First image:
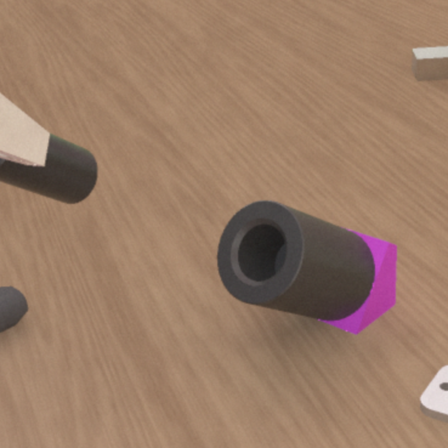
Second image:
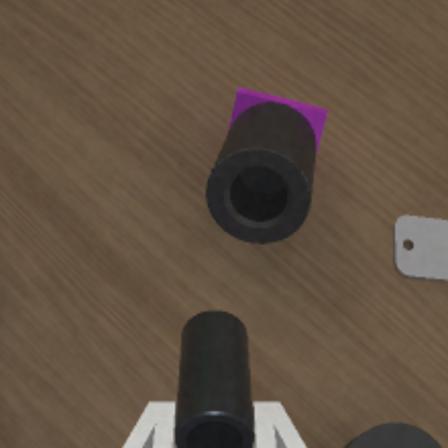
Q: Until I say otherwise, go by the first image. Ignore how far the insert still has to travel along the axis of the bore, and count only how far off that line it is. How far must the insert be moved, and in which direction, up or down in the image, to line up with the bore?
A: 4.2 mm down
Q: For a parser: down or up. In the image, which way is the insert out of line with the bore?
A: up
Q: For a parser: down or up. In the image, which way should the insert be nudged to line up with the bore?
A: down
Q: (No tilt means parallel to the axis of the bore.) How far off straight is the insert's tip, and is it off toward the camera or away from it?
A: 9.3°, away from the camera
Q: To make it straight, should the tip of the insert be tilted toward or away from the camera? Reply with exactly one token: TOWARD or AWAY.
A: TOWARD
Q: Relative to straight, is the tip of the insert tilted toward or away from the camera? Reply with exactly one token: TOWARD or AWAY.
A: AWAY
